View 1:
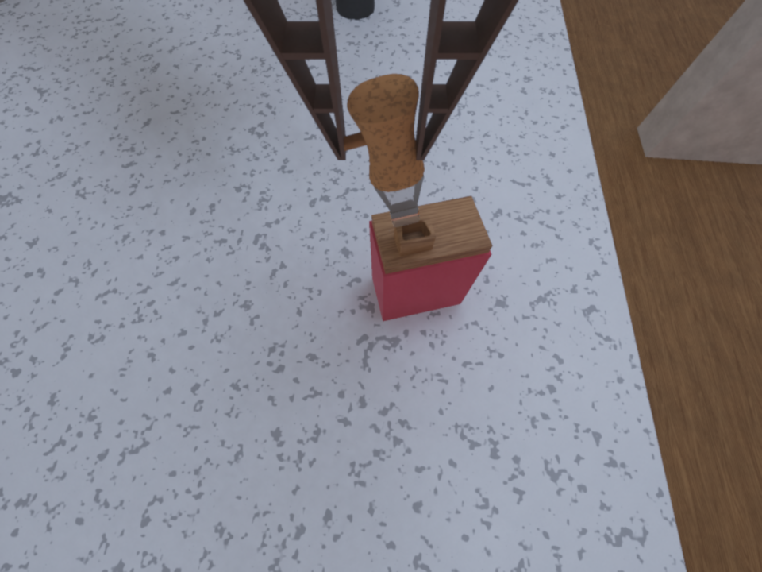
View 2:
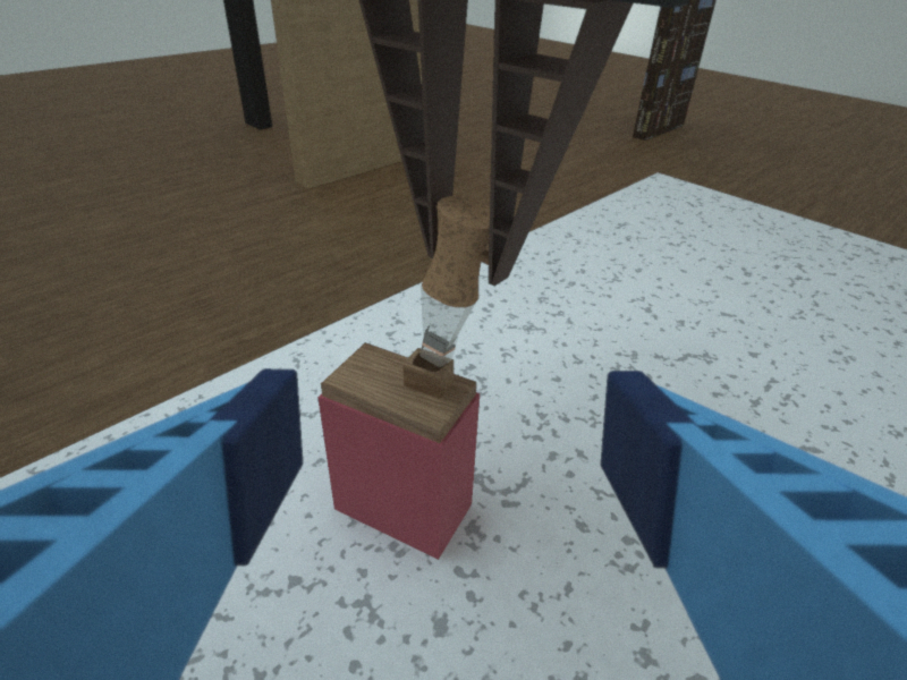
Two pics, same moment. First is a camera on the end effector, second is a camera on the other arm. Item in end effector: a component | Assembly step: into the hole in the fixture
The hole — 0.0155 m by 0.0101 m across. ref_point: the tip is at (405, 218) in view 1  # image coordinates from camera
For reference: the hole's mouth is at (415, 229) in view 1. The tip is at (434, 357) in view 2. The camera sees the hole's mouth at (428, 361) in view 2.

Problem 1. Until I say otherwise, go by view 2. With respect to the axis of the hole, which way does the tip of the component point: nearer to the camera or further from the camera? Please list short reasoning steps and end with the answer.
If it were straight, the component would be seen about 52° from end-on
It's seen about 48° from end-on
Its back end leans 52 - 48 = 4° nearer to the camera, so its tip points further from the camera
Final answer: Further
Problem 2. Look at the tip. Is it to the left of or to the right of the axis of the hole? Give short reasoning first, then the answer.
Tip at (434, 357), hole at (428, 361)
Gap along the axis ≈ 7.4 mm
Pushed straight in, it lands at (434, 369)
Its miss has a component of 5.7 px to the right
Scale that way ≈ 2.2 px/mm
Offset = 5.7 / 2.2 = 2.6 mm
Final answer: Right
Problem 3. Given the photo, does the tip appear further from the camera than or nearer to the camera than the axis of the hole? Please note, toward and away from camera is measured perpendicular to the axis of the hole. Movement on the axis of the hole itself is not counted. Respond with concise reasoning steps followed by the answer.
View 2: tip at (434, 357), hole at (428, 361)
View 1: tip at (405, 218), hole at (415, 229)
Let g be the gap along the axis, d the offset away from view 2's camera, and s the offset to the right in view 2
s ≈ 2.6 mm
In view 2 it looks 2.2 mm out along the axis: 0.78 g + 0.63 d = 2.2
In view 1 it looks 5.3 mm out along the axis: 0.55 g - 0.51 d - 0.66 s = 5.3
Solving: g = 7.4 mm, d = -5.7 mm
Final answer: Nearer
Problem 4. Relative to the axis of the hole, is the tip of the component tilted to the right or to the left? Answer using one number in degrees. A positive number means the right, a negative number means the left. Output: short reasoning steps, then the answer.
Tip at (434, 357)
50 mm back along its center line: (456, 263)
If it were straight, that would be at (435, 256)
The difference has a component of 20.8 px to the right
At about 2.56 px/mm, that's 20.8 / 2.56 = 8.1 mm
Its back end leans asin(8.1 / 50) = 9° that way, so its tip points to the left
Final answer: -9
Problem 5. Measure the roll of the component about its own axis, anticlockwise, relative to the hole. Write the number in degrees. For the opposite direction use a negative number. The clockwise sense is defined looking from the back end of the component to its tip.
-4
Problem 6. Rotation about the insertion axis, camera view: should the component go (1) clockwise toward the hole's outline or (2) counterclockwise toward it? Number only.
2
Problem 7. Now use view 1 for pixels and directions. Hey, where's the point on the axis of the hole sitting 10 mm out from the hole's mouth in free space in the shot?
(416, 219)
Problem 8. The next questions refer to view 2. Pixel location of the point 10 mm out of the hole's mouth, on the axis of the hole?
(428, 344)
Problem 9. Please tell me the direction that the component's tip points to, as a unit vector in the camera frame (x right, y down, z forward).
[-0.19, 0.74, 0.64]
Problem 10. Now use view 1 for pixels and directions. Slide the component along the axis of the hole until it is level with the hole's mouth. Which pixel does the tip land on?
(404, 225)
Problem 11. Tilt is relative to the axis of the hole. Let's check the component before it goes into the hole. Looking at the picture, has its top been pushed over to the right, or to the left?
Left
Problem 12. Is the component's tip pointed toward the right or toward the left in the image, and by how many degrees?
Toward the right, 9°
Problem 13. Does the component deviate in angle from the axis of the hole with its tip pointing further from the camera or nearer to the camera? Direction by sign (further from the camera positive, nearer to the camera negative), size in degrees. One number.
+5
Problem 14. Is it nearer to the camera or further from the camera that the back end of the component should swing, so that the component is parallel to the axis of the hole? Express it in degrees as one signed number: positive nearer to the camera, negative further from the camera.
-5
